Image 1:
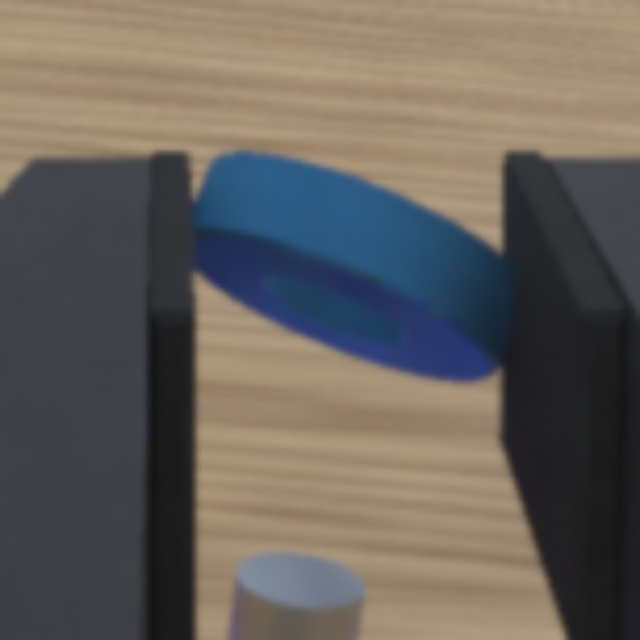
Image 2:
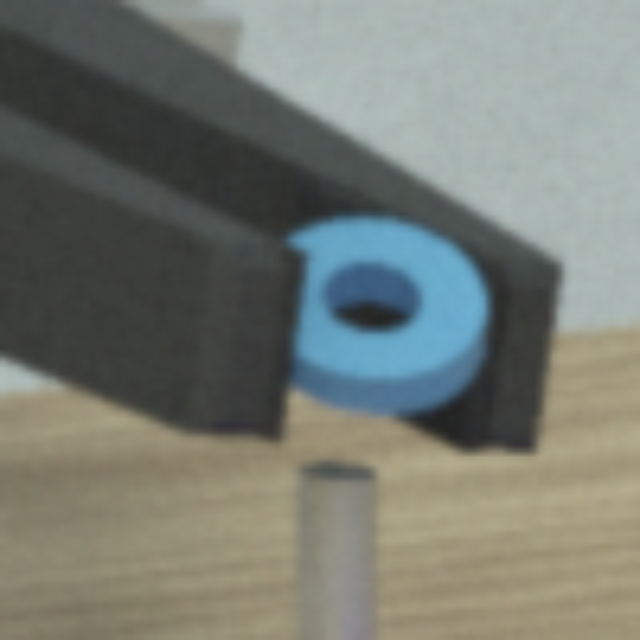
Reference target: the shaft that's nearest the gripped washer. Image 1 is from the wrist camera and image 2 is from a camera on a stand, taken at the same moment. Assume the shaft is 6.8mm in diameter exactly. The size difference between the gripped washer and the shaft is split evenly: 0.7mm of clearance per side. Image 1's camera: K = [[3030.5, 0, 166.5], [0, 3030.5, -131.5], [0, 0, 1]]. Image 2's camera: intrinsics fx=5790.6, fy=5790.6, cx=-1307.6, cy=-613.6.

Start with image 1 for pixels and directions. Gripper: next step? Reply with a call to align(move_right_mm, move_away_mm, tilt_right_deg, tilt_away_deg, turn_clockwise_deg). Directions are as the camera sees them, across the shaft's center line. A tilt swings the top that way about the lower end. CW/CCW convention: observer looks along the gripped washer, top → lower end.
align(0.2, -5.8, -14, -32, 0)
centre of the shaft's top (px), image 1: [300, 579]
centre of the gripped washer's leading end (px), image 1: [334, 310]
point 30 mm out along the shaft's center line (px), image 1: [376, 28]
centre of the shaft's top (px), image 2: [338, 471]
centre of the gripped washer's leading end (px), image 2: [371, 336]
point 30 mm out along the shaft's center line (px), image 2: [339, 127]
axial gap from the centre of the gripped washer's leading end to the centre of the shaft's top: 13 mm
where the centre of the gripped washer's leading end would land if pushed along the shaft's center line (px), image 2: [370, 486]
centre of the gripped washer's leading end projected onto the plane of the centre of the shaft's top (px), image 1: [303, 536]

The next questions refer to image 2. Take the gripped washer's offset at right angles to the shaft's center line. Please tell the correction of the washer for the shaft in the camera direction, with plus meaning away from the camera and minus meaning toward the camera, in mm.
+5 mm

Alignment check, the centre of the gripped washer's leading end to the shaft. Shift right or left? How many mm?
left, 3 mm
